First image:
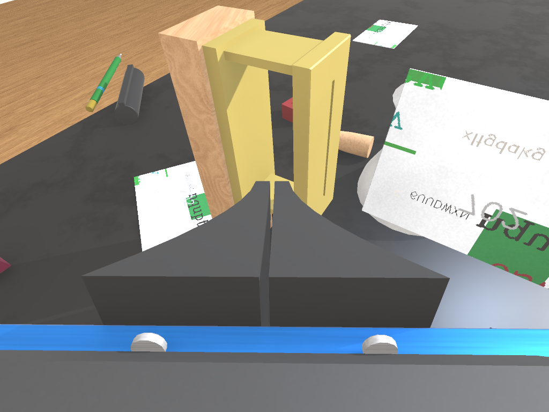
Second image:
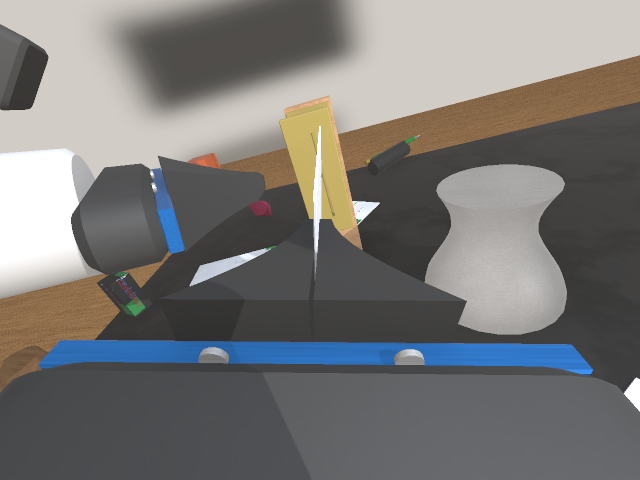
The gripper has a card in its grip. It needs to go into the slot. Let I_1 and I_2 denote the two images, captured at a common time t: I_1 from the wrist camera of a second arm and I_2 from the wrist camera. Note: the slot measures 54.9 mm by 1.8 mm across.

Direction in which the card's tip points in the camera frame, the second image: [0.02, -0.55, 0.84]
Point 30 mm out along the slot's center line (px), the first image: (404, 172)
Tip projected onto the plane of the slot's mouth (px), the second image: (321, 167)
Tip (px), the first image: (382, 148)
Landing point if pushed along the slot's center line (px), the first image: (329, 132)
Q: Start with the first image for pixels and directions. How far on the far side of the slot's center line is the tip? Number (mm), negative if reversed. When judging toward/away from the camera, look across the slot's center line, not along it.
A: -4.2
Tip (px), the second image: (320, 178)
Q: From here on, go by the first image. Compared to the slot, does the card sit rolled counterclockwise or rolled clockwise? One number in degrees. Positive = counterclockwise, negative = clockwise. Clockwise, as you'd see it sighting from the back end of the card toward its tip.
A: -14.3
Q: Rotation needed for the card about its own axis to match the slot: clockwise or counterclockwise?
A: Counterclockwise
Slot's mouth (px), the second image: (323, 177)
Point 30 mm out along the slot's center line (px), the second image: (323, 196)
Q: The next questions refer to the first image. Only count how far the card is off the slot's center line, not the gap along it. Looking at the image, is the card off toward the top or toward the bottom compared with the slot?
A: It's off toward the top of the image.
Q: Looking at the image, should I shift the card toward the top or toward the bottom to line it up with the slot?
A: Shift it toward the bottom of the image.
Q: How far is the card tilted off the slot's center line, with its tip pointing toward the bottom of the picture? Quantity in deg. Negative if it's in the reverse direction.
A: -2.0
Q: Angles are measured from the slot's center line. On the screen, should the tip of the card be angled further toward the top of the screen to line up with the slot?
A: No
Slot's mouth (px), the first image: (327, 147)
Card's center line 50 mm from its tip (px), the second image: (318, 223)
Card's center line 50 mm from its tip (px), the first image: (545, 203)
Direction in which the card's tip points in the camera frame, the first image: [-0.84, -0.39, 0.37]
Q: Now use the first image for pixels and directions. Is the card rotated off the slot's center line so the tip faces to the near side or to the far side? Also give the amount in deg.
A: Near side, 1.1°
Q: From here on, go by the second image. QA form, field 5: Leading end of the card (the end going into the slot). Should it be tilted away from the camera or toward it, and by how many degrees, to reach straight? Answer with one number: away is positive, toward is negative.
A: 2.2°
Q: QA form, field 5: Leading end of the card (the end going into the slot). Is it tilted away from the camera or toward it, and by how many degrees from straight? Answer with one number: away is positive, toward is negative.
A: -2.2°
